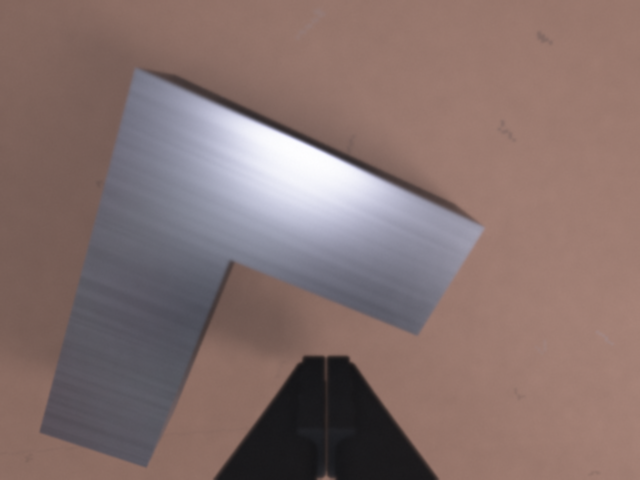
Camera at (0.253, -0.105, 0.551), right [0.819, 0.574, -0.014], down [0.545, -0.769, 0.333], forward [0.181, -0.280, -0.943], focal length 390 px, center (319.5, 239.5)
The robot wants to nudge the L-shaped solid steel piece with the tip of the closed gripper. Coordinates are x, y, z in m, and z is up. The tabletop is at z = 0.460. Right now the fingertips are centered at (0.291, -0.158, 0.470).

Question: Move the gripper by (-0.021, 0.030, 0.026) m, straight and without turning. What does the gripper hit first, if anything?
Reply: Nothing
